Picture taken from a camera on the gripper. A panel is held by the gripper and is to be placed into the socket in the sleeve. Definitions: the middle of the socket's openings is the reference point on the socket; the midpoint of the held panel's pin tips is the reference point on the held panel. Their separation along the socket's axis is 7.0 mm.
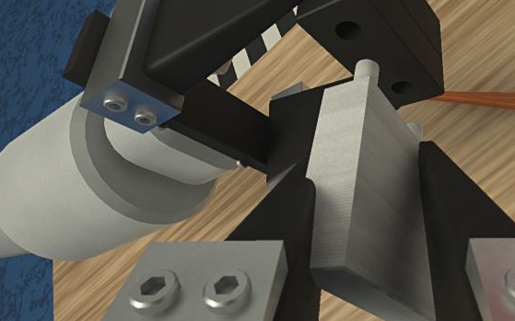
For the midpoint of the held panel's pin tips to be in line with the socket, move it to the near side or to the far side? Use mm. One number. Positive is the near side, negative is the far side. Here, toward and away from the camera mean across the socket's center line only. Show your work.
Tip at [392, 98], socket at [378, 61]
Gap along the axis ≈ 7.0 mm
Pushed straight in, it lands at [392, 78]
Its miss has a component of 16.2 px to the far side
Scale that way ≈ 2.14 px/mm
Offset = 16.2 / 2.14 = 7.6 mm
Answer: +7.6

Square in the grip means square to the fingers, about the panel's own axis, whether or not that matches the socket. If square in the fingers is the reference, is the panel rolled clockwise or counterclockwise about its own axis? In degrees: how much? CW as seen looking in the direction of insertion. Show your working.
Across its tip, its midline runs from [383, 101] to [401, 96]
Square in the fingers, that would run from [381, 98] to [402, 99]
So it's rolled about 28° counterclockwise
Answer: Counterclockwise, 28 degrees

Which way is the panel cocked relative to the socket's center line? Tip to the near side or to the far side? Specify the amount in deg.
Far side, 7 degrees

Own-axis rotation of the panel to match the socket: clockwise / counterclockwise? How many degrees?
Counterclockwise, 3 degrees

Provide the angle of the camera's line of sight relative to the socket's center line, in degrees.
52 degrees

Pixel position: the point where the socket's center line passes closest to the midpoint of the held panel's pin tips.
[377, 83]

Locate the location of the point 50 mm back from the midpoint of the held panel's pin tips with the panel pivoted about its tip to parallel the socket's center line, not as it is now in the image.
[390, 290]

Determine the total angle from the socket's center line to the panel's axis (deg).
8 degrees
